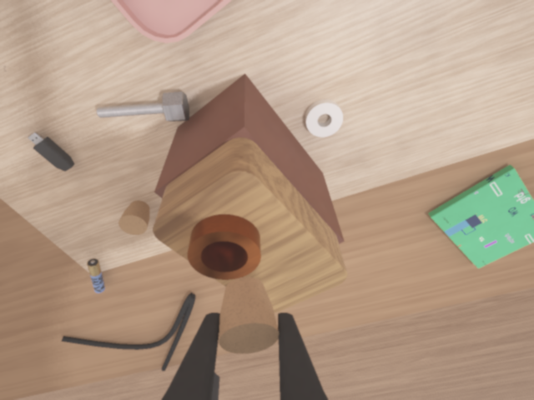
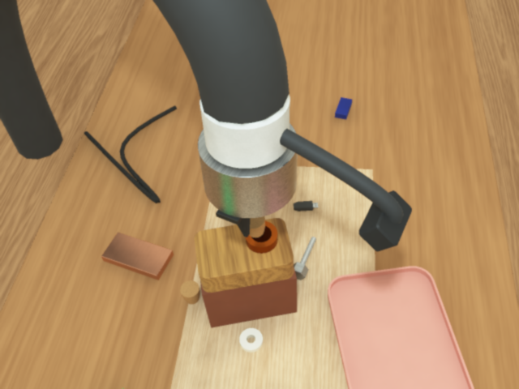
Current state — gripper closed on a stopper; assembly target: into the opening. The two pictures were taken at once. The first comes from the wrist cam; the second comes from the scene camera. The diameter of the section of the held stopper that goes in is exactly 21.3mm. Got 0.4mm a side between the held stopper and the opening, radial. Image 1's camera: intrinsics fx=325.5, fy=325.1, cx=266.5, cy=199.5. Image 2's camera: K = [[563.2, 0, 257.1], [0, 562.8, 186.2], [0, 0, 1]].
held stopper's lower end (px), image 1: x=244, y=289
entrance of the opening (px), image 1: x=224, y=257
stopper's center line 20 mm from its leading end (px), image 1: x=248, y=333
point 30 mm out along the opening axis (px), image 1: x=220, y=315
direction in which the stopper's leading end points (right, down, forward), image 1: [-0.13, -0.63, 0.76]
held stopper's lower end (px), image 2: x=255, y=230
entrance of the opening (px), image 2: x=261, y=233
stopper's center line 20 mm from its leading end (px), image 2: x=253, y=220
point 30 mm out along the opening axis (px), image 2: x=259, y=216
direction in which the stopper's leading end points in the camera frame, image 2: [0.10, 0.58, 0.81]
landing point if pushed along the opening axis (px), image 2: x=256, y=240
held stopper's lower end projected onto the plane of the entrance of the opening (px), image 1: x=244, y=257
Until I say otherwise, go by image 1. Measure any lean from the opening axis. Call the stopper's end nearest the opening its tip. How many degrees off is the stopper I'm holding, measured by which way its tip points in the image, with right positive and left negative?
-5°
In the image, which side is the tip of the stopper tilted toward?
Left
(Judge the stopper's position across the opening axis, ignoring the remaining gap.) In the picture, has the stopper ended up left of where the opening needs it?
No
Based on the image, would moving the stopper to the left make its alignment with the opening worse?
No
